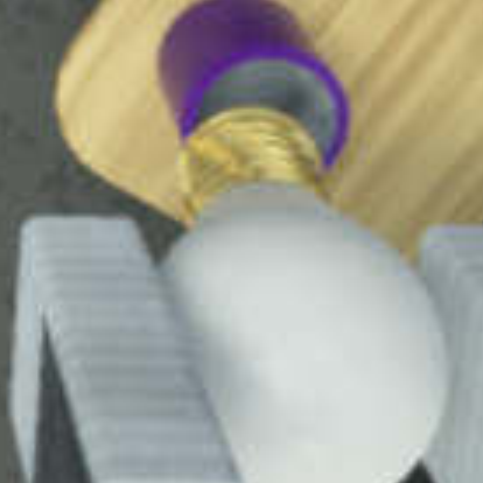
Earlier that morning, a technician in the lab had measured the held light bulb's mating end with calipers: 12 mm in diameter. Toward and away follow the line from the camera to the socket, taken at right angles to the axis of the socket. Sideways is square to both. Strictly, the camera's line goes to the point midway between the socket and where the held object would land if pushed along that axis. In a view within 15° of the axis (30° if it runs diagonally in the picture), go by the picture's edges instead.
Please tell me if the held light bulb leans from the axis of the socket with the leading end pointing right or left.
Right
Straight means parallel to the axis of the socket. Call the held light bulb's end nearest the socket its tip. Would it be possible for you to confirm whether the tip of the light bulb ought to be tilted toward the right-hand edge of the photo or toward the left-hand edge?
It ought to be tilted toward the left-hand edge.
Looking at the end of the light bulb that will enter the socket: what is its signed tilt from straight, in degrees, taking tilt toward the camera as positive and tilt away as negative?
2°
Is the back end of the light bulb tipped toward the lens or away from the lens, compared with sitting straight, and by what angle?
Away from the lens, 2°
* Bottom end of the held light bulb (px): (249, 163)
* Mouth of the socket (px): (265, 123)
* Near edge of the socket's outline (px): (237, 66)
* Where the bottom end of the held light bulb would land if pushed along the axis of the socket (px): (231, 124)
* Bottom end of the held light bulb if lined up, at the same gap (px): (285, 161)
